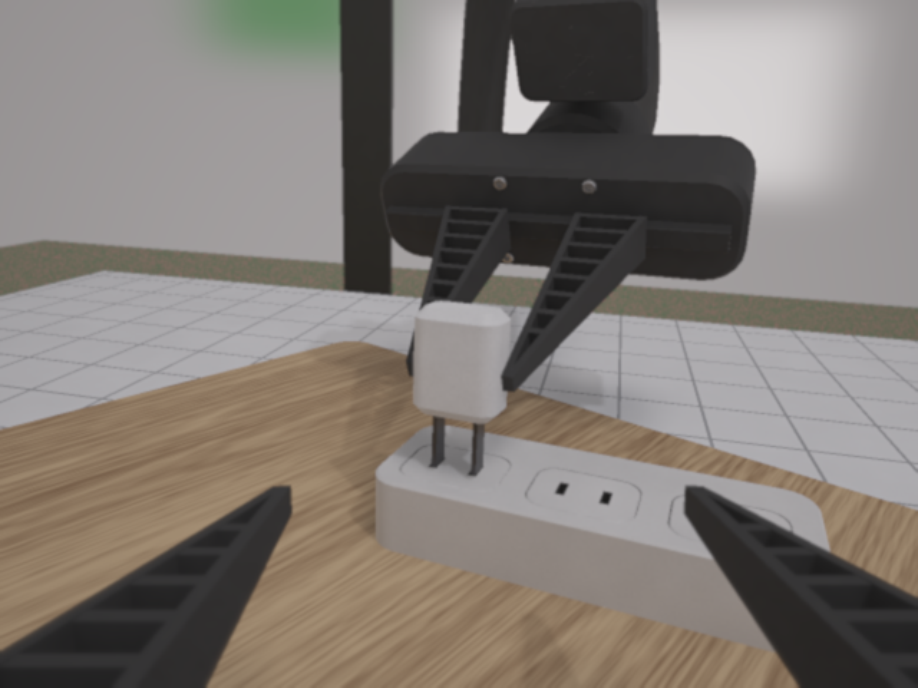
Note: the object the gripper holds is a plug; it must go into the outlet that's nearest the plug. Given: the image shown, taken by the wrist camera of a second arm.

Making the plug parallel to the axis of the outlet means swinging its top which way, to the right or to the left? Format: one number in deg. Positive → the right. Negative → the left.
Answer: 0
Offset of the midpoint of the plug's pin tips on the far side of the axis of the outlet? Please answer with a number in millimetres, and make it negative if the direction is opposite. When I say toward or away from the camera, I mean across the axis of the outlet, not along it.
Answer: -4.0
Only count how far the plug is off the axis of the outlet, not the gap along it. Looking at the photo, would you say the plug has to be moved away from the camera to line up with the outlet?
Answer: Yes
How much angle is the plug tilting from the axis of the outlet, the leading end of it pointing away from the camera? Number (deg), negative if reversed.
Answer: -3
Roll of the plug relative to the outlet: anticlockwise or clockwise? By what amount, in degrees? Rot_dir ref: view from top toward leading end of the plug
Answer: 1° clockwise
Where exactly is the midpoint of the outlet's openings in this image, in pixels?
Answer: [456, 466]
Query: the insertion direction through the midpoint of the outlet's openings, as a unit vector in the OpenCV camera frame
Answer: [-0.03, 0.96, 0.29]
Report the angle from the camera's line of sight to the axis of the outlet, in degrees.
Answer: 63
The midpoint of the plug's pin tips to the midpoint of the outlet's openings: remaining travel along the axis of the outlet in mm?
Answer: 1.7 mm
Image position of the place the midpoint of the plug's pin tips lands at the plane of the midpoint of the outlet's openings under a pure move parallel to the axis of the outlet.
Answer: [456, 472]
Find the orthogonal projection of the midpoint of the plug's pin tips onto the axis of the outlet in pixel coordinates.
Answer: [456, 461]
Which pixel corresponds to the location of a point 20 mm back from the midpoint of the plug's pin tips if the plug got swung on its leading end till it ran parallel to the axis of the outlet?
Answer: [459, 405]
